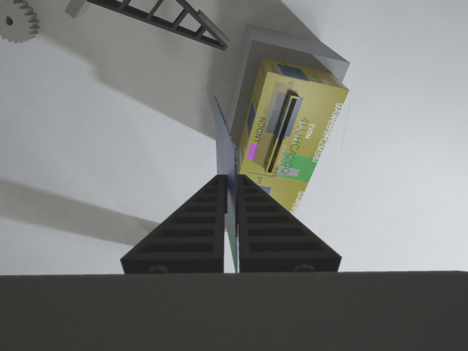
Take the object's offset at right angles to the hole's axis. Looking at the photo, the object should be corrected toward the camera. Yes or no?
No

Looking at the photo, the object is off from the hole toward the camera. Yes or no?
Yes

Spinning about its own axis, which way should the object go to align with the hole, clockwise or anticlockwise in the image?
It should go clockwise.

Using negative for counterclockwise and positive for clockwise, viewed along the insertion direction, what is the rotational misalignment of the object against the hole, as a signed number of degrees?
-12°

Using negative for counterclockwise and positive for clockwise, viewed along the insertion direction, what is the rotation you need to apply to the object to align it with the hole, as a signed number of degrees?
+12°

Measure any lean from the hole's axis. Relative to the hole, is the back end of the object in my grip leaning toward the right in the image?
Yes

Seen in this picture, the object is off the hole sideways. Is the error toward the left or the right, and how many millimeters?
Toward the left, 41.4 mm

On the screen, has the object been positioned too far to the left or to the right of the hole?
It has been positioned too far to the left.

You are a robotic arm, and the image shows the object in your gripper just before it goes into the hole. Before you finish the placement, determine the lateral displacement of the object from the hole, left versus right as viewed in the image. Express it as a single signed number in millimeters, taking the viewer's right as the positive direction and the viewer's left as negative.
-41.4 mm

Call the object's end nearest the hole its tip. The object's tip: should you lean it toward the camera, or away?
toward

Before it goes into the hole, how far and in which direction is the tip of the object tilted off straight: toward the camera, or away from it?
7° away from the camera

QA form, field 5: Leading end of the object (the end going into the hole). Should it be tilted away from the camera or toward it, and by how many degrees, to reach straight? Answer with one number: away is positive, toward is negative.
-7°
